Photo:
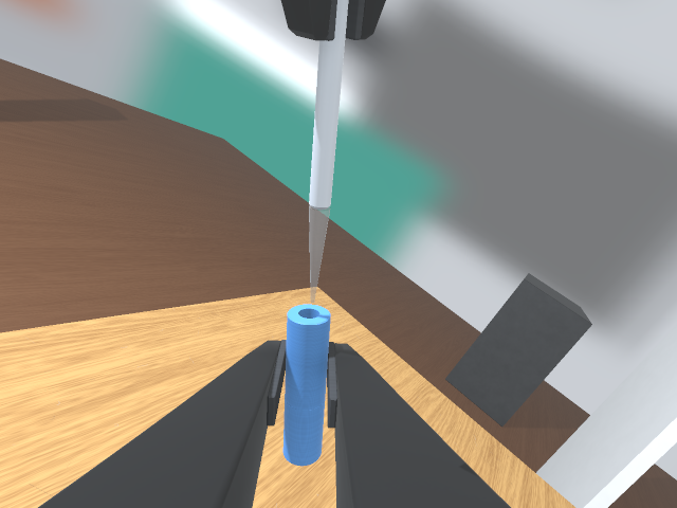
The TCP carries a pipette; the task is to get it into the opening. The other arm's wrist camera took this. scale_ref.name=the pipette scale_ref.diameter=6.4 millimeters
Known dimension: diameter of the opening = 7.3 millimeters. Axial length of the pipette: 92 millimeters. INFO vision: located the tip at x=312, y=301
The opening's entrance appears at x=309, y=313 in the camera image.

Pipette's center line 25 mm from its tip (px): x=317, y=231
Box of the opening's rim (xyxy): [298, 308, 319, 318]
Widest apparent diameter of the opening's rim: 21 px
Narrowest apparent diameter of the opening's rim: 10 px
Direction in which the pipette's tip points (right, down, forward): [-0.09, 0.91, 0.40]

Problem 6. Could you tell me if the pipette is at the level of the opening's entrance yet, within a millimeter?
No
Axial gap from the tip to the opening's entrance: 5.0 mm
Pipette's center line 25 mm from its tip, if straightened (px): x=316, y=229
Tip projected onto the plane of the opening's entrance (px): x=311, y=315

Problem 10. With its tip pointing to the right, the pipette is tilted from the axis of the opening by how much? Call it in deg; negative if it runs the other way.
-1

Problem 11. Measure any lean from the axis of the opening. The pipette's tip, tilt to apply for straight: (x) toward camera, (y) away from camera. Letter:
x

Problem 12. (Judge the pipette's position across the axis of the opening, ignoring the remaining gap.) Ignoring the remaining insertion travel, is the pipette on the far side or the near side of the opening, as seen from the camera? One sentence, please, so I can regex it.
It is on the near side.

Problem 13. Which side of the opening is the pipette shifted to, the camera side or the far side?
The camera side, 1.4 mm.
